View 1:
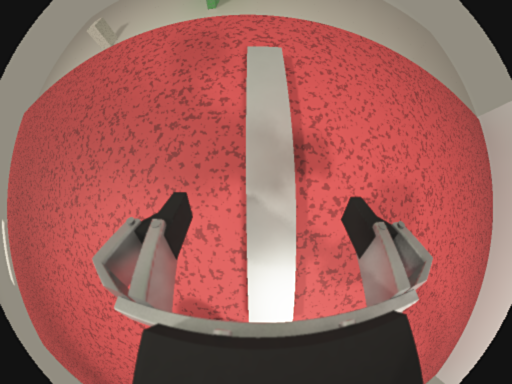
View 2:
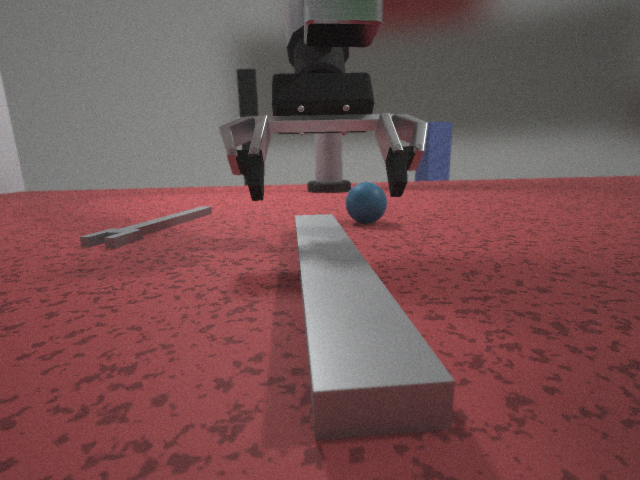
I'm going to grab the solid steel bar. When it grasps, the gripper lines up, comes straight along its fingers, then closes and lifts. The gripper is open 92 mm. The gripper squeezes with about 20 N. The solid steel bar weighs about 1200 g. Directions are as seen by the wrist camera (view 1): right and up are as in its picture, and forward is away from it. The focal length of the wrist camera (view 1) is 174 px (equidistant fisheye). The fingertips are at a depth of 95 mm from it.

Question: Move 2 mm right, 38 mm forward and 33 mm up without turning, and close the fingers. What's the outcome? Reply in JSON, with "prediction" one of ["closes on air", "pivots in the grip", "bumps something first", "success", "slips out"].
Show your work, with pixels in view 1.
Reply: Open fingertips: (211, 160) and (325, 164)
Their height above the table: 14 mm
Way in: clear.
The fingers overlap it by 9 mm from their tips.
Width at the pads: 37 mm
Once gripped, the pads press on it head-on.
Weight: about 1200 g
Center of mass: (269, 167)
The pads can hold that.
Answer: {"prediction": "success"}
